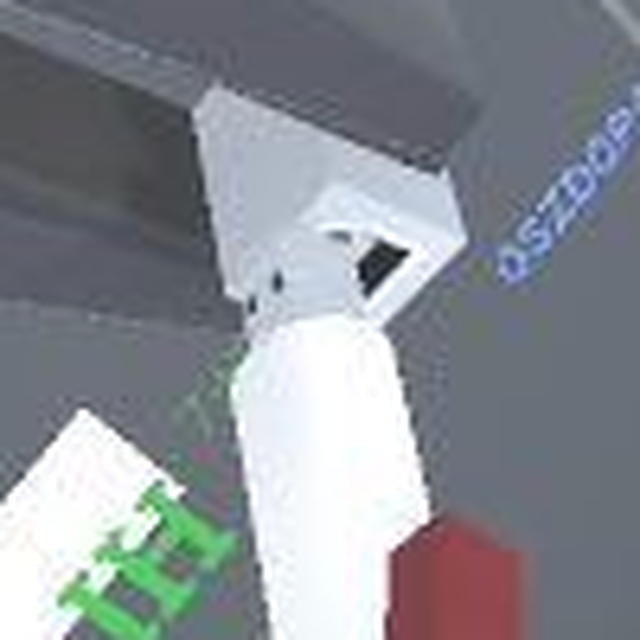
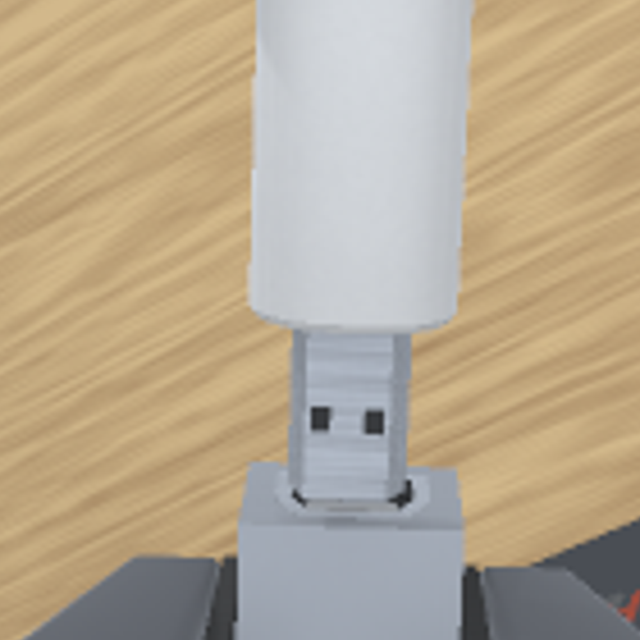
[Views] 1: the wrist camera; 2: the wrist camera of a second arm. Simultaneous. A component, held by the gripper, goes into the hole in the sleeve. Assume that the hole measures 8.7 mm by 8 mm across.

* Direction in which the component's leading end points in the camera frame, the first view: [-0.19, -0.77, 0.61]

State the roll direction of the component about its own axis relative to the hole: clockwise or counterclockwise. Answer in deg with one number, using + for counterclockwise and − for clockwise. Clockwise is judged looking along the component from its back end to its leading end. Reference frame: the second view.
-2
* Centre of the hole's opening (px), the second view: x=352, y=495
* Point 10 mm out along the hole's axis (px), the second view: x=356, y=359
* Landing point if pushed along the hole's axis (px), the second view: x=345, y=526
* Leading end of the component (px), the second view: x=346, y=486
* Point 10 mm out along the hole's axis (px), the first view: x=366, y=353
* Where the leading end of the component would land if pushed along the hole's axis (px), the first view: x=284, y=237
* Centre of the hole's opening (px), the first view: x=346, y=268
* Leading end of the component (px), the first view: x=289, y=261

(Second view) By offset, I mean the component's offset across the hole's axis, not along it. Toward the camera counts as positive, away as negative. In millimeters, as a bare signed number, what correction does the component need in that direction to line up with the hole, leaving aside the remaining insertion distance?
-7

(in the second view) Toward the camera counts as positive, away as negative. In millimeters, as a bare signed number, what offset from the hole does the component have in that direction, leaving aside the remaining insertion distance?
7
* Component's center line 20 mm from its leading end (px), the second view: x=357, y=196

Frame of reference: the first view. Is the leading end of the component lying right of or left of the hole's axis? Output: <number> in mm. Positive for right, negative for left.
-5
